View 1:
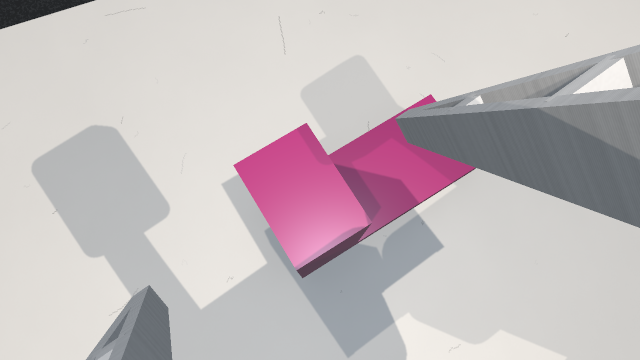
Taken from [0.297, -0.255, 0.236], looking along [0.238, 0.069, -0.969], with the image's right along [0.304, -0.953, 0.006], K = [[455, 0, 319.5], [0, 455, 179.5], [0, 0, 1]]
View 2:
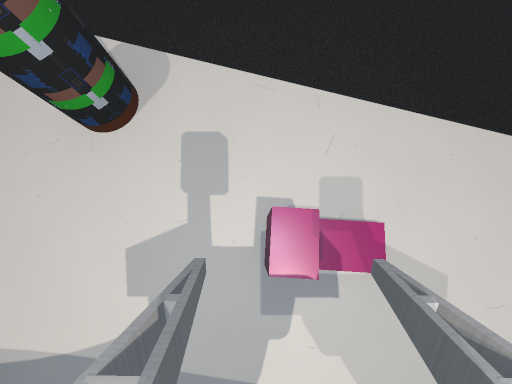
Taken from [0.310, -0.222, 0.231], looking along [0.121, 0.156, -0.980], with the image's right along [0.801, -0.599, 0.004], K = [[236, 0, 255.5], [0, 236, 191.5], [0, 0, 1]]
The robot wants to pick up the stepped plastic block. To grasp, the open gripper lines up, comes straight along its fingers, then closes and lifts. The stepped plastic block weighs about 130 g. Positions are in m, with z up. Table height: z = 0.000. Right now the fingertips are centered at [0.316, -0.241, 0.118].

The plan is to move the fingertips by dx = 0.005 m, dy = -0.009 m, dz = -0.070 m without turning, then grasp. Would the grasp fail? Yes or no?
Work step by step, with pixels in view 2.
Open fingertips: [237, 261] and [340, 262]
Their height above the table: 0.048 m
Way in: clear.
The fingers overlap it by 0.024 m from their tips.
Width at the pads: 0.032 m
Once gripped, the pads press on it head-on.
Weight: about 130 g
Center of mass: [304, 242]
The pads can hold that.
Answer: No

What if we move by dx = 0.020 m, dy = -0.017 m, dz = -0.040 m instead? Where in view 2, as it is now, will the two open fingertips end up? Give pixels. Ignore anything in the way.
[260, 260] and [383, 261]

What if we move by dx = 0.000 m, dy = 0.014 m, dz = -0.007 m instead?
[192, 240] and [346, 241]

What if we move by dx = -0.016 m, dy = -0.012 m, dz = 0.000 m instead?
[192, 309] and [364, 310]

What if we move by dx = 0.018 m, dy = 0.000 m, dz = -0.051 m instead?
[243, 240] and [355, 241]

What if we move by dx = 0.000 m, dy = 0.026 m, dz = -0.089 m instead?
[209, 229] and [300, 229]

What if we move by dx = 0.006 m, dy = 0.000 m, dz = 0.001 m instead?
[216, 256] and [382, 257]

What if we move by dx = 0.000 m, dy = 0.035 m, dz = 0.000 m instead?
[164, 204] and [322, 205]
